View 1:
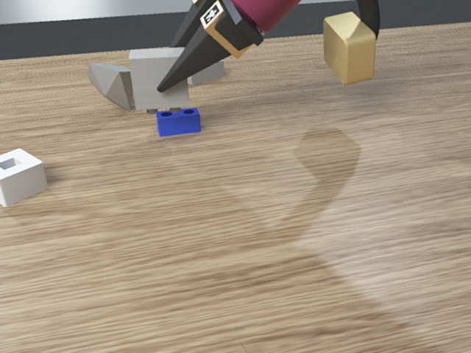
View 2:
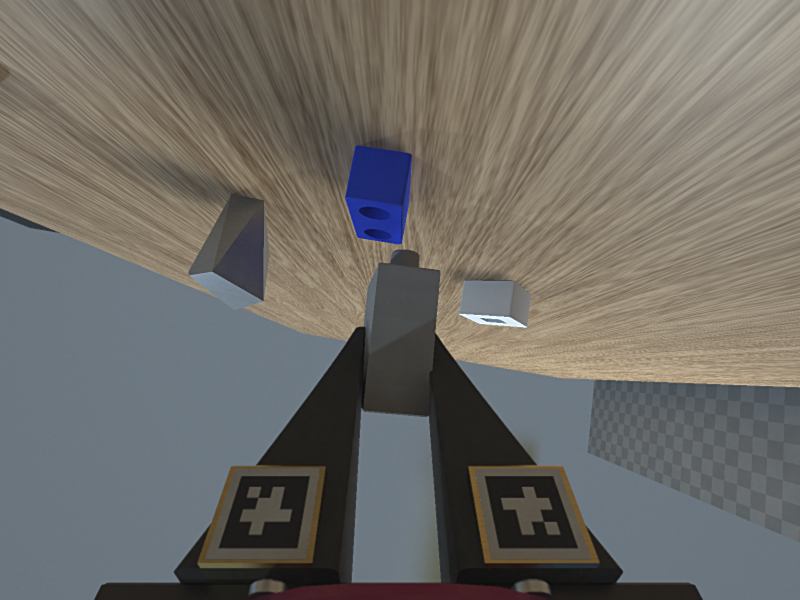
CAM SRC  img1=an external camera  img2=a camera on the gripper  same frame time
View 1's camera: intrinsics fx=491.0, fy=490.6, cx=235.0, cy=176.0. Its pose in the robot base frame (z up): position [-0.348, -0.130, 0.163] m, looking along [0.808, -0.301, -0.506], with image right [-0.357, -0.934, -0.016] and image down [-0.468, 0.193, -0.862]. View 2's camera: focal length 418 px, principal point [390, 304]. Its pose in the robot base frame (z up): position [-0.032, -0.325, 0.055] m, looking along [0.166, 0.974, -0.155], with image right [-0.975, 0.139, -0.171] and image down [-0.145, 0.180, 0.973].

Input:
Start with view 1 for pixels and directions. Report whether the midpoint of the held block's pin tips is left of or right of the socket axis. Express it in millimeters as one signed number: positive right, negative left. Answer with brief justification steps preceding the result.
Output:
Tip at [164, 111], socket at [177, 113]
Gap along the axis ≈ 6.1 mm
Pushed straight in, it lands at [164, 118]
Its miss has a component of 13.5 px left
Scale that way ≈ 1.33 px/mm
Offset = 13.5 / 1.33 = 10.2 mm
Answer: -10.2
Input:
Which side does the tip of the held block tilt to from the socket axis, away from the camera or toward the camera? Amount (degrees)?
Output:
4° away
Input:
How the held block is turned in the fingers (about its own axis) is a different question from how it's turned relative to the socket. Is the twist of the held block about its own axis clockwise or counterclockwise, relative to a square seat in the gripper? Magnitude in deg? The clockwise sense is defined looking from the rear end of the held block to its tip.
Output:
7° clockwise
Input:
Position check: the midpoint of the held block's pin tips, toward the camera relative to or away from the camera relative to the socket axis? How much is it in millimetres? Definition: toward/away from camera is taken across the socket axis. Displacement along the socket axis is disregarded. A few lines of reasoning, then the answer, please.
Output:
View 1: tip at [164, 111], socket at [177, 113]
View 2: tip at [401, 259], socket at [376, 224]
Let g be the gap along the axis, d the offset away from view 1's camera, and s the offset to the right in view 1
s ≈ -10.2 mm
In view 1 it looks 2.0 mm out along the axis: 0.92 g + 0.39 d + 0.01 s = 2.0
In view 2 it looks 9.6 mm across the axis (right is positive): -1.0 d - 0.02 s = 9.6
Solving: g = 6.3 mm, d = -9.4 mm
Answer: 9.4 mm toward
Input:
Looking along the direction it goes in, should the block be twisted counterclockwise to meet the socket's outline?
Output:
Yes.
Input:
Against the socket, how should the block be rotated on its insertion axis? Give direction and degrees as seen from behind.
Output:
Anticlockwise 9°
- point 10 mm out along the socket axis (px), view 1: [176, 100]
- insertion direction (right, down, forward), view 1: [0.02, 0.86, 0.51]
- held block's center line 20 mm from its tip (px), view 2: [394, 322]
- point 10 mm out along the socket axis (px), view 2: [370, 257]
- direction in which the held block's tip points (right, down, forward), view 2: [0.10, -0.99, 0.14]
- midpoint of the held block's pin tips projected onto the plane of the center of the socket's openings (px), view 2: [404, 240]
